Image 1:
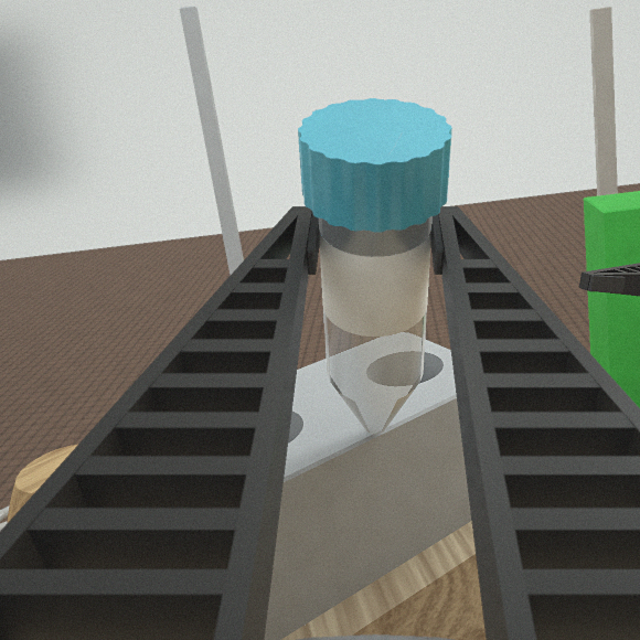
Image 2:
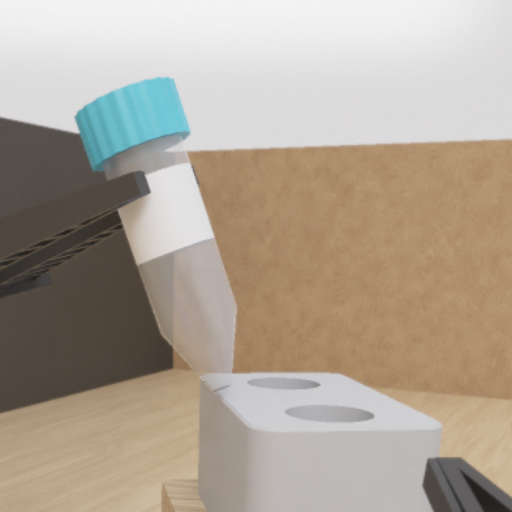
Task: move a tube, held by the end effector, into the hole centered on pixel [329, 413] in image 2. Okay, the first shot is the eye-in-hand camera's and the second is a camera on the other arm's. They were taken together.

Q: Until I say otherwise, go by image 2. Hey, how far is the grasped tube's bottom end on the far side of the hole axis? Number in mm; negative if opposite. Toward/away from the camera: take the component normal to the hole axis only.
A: 22.2
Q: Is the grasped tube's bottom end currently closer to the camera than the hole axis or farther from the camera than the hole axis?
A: Farther
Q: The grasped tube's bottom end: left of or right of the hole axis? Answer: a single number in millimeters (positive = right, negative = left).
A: -32.5
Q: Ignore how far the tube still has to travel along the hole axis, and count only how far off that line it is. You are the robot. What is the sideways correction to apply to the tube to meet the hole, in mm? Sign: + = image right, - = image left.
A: +32.5 mm
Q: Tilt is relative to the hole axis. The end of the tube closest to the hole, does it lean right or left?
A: It leans right.
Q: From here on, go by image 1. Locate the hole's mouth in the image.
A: [404, 367]
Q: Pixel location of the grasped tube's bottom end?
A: [375, 425]
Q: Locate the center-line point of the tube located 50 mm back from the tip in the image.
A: [375, 279]
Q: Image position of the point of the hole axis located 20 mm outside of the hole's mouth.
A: [397, 311]
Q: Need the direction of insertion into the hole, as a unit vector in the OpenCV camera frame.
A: [0.13, 0.96, 0.26]
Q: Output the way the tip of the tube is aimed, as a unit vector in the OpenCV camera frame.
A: [0.00, 0.83, 0.56]
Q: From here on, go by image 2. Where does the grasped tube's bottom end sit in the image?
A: [221, 388]
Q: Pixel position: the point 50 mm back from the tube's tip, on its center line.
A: [168, 230]
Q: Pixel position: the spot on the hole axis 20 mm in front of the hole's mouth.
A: [334, 342]
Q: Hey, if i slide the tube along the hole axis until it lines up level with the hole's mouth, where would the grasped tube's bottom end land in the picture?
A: [221, 395]
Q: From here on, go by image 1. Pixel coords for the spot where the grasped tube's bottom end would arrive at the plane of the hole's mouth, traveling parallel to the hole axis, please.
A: [376, 433]
